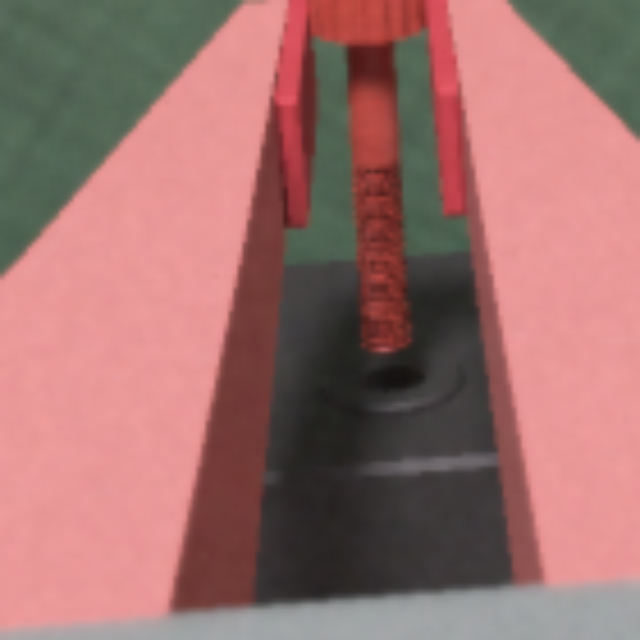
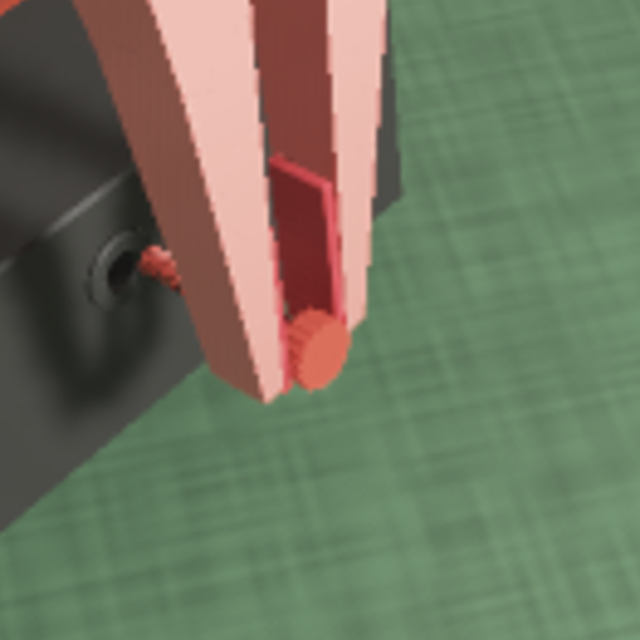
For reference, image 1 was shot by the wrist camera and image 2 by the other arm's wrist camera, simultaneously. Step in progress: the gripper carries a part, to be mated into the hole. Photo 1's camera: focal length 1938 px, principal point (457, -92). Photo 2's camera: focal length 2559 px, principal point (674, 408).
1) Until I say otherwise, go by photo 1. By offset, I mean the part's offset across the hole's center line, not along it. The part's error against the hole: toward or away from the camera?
Toward
